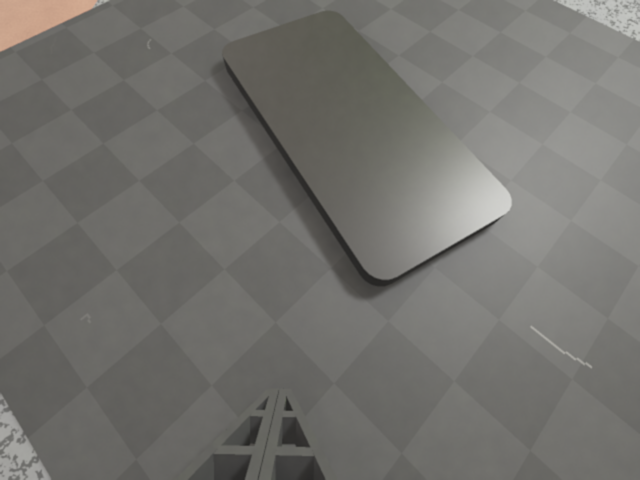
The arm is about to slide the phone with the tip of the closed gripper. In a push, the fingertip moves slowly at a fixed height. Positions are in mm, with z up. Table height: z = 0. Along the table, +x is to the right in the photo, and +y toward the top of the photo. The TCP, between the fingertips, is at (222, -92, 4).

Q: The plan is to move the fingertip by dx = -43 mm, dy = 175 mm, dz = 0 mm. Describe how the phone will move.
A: It slides along with almost no turn.

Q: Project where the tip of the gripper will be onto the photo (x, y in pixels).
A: (213, 25)

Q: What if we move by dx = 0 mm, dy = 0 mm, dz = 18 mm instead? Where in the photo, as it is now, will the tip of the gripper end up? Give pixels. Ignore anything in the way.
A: (272, 397)

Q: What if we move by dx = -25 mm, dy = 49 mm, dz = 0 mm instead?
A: (218, 246)
